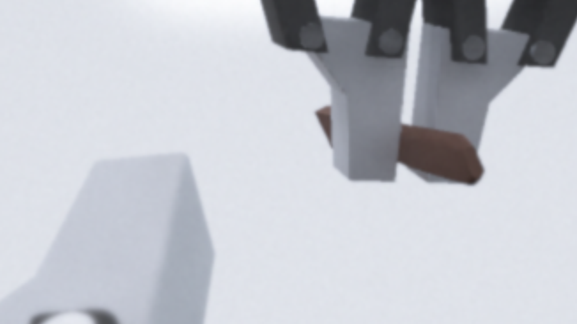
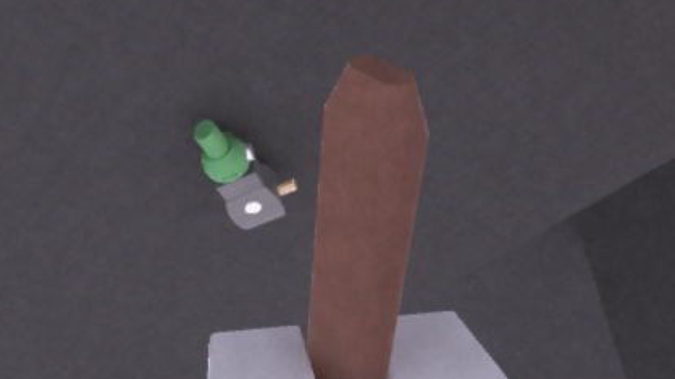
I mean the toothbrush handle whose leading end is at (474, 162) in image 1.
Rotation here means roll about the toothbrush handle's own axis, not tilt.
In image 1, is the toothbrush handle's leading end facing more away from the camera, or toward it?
toward
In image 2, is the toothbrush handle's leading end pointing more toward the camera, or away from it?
toward
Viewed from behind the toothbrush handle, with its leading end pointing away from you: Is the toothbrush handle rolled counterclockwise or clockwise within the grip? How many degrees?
clockwise, 29°
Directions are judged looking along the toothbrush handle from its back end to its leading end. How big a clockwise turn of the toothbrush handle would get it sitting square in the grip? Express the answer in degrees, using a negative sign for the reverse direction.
-29
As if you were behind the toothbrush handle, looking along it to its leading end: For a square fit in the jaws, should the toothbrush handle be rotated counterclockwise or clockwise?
counterclockwise
